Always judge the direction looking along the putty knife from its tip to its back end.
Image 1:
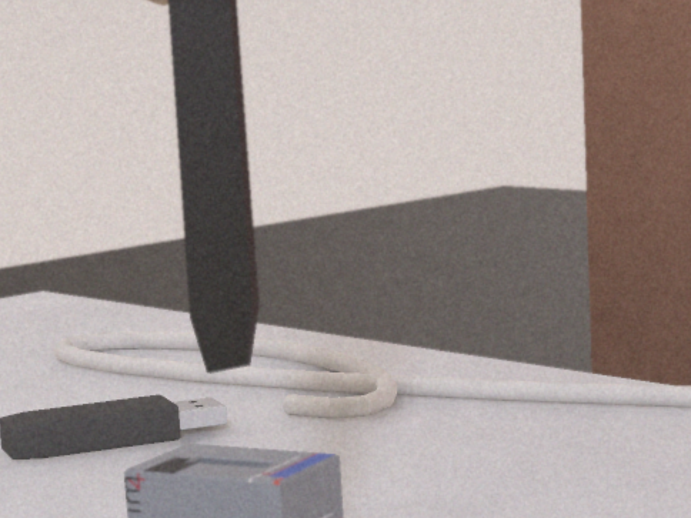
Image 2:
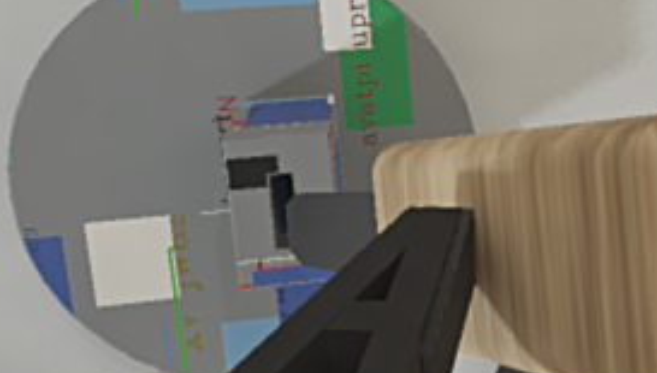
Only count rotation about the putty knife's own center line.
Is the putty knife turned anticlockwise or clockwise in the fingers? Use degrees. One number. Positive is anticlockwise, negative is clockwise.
-8
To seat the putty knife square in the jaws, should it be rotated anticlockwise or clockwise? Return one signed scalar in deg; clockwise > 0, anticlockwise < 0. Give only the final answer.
-8
